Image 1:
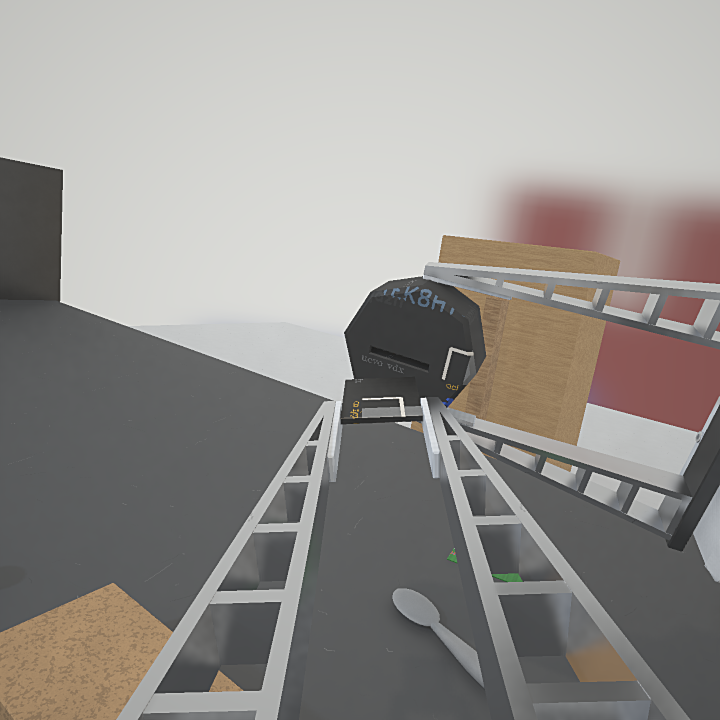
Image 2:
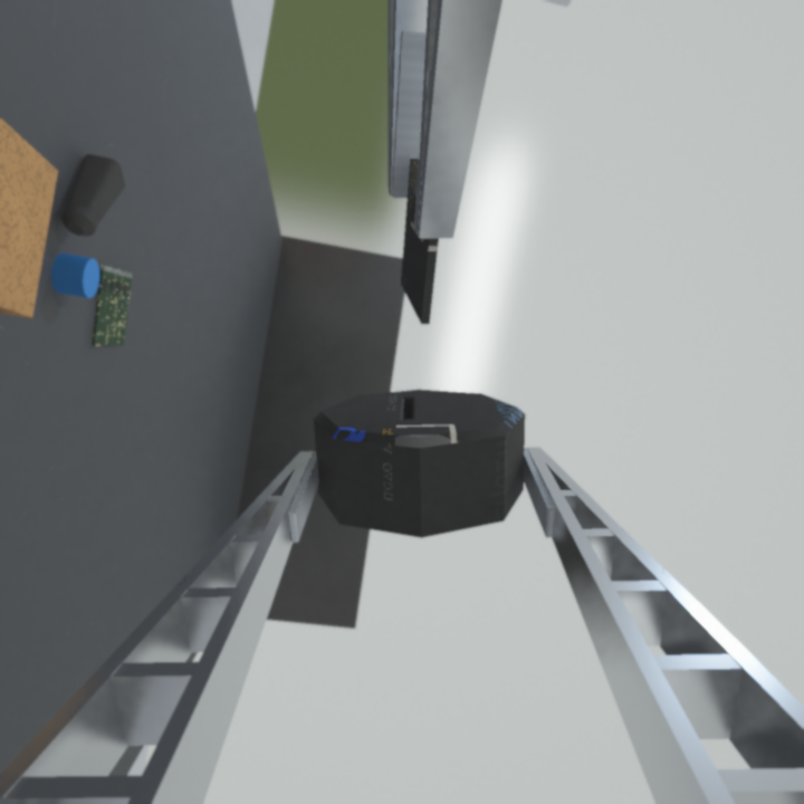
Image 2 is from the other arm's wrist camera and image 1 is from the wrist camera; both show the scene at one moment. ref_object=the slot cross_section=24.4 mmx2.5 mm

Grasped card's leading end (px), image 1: (380, 380)
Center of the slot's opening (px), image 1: (398, 358)
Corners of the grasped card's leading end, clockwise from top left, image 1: (345, 379), (414, 376), (414, 382), (345, 384)
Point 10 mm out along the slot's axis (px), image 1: (390, 367)
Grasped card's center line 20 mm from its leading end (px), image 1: (381, 403)
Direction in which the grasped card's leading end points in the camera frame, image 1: [0.01, -0.32, 0.95]
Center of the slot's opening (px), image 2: (407, 407)
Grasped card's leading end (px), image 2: (414, 303)
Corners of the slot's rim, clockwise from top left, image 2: (404, 397), (412, 397), (412, 418), (402, 419)
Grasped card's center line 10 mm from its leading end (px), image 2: (417, 265)
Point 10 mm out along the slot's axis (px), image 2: (407, 370)
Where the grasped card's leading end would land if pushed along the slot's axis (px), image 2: (416, 408)
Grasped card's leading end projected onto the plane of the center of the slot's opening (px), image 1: (404, 355)

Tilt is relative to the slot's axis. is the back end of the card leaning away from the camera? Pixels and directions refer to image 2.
no

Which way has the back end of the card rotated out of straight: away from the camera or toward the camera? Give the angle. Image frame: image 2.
Toward the camera, 21°

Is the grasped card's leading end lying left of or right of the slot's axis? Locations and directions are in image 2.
Right

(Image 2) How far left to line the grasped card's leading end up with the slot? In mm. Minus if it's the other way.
2.2

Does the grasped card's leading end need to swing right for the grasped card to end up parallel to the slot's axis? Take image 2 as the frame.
Yes

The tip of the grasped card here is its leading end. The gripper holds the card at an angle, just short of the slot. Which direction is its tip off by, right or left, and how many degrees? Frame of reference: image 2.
Left, 6 degrees

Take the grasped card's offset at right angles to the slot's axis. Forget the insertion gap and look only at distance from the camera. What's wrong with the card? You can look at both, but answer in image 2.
Too close to the camera.

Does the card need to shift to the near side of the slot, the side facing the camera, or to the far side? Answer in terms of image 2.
far

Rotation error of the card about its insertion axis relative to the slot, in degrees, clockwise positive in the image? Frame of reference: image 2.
-14

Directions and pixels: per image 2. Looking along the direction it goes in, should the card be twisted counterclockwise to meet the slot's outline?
No.

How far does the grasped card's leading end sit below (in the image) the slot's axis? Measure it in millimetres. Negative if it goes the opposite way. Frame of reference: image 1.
-1.9
